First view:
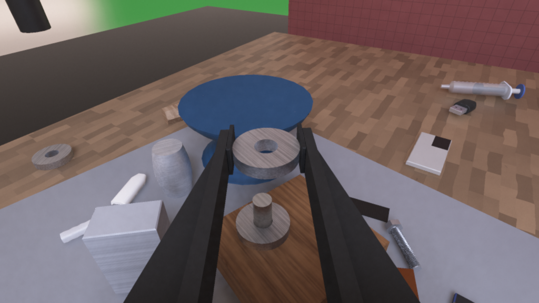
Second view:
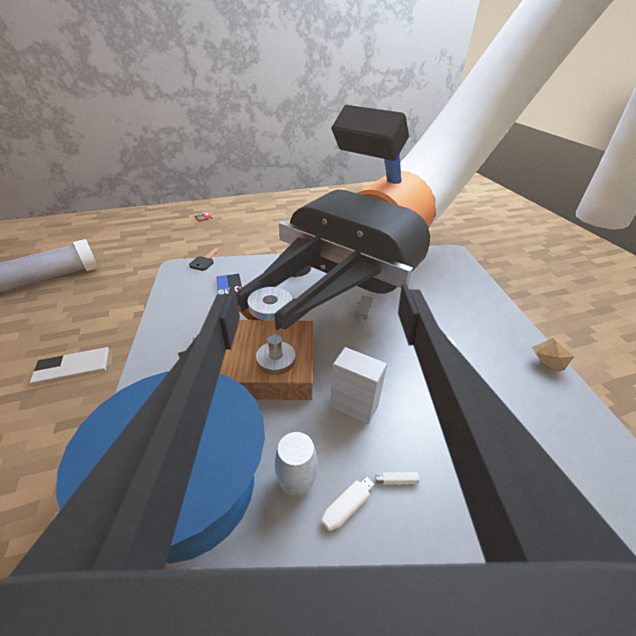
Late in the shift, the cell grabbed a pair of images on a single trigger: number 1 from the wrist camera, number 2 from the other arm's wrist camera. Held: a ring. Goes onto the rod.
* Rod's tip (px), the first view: (262, 199)
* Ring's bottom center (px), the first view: (266, 157)
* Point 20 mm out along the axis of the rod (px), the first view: (261, 170)
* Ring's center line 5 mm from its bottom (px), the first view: (266, 148)
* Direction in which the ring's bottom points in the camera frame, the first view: [0.02, 0.80, 0.60]
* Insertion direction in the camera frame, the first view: [0.02, 0.81, 0.59]
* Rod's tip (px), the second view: (274, 339)
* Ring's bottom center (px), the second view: (270, 307)
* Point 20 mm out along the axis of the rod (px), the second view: (273, 319)
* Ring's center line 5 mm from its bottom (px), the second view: (270, 301)
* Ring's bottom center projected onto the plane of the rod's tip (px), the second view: (273, 337)
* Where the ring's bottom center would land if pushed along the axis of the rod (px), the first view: (267, 201)
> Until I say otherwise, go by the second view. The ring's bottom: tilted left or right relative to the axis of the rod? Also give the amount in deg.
Left, 1°
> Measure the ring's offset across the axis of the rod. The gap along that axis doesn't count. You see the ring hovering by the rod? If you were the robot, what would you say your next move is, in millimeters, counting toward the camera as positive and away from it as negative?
+2.8 mm
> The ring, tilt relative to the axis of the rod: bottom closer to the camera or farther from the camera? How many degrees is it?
Closer, 1°
